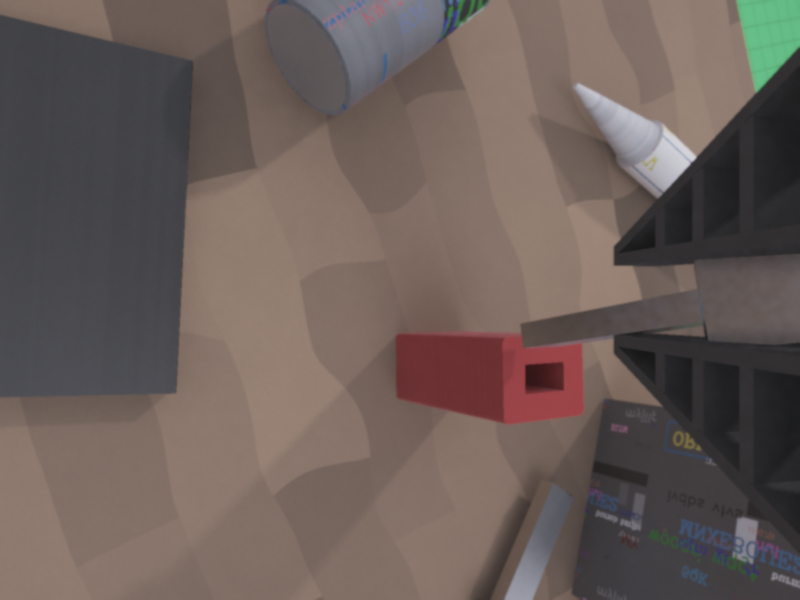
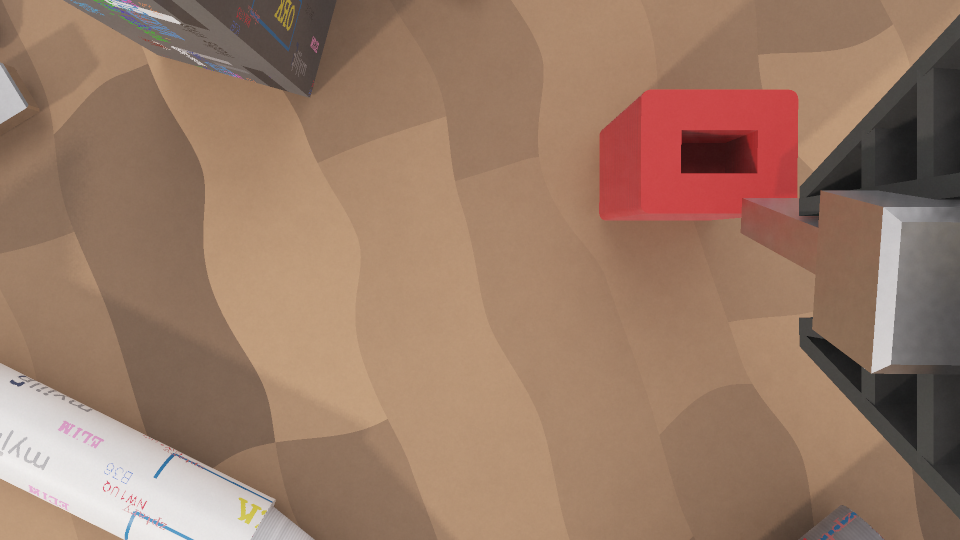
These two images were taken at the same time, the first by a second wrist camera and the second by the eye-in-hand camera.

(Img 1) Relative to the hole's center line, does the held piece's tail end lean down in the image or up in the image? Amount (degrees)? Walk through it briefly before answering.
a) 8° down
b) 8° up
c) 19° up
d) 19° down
Tip at (537, 335)
30 mm back along its center line: (684, 311)
If it were straight, that would be at (681, 340)
The difference has a component of 29.7 px up in the image
At about 6.84 px/mm, that's 29.7 / 6.84 = 4.3 mm
Its tail end leans asin(4.3 / 30) = 8° that way, so its tip points down in the image
Answer: b
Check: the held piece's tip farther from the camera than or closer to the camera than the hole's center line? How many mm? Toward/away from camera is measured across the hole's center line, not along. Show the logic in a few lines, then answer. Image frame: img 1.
Img 1: tip at (537, 335), hole at (544, 377)
Img 2: tip at (775, 215), hole at (719, 151)
Let g be the gap along the axis, d the offset away from img 1's camera, and s the offset downward in img 1
s ≈ -8.0 mm
In img 1 it looks -2.0 mm out along the axis: 0.69 g + 0.73 d + 0.03 s = -2.0
In img 2 it looks 4.0 mm out along the axis: 0.27 g - 0.86 d + 0.42 s = 4.0
Solving: g = 4.9 mm, d = -7.0 mm
Answer: 7.0 mm closer
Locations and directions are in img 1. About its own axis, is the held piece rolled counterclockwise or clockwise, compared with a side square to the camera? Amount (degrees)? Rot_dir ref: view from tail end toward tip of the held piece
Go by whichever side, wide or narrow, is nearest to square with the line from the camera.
5° clockwise
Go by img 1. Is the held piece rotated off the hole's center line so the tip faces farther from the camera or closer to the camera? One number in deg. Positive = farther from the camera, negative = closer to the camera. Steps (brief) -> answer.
If it were straight, the held piece would be seen about 43° from end-on
It's seen about 46° from end-on
Its tail end leans 46 - 43 = 3° farther from the camera, so its tip points closer to the camera
Answer: -3
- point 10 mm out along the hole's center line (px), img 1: (582, 382)
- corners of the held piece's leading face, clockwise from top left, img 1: (518, 323), (553, 323), (556, 346), (521, 348)
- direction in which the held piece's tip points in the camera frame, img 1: [-0.53, 0.17, 0.83]
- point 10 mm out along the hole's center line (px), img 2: (741, 143)
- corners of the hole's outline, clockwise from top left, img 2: (681, 130), (757, 130), (757, 173), (681, 173)
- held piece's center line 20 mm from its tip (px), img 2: (826, 236)
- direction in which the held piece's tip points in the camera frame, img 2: [0.05, -0.17, 0.98]
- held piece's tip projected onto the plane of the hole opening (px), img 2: (764, 216)
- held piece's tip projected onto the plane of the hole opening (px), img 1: (520, 334)
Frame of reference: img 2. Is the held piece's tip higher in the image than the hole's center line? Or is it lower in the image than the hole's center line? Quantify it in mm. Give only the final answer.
9.8 mm lower
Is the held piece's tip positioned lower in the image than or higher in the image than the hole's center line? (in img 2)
lower
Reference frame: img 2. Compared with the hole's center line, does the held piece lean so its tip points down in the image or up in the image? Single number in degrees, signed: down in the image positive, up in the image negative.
-7
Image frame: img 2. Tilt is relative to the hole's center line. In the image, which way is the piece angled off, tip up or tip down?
Tip up
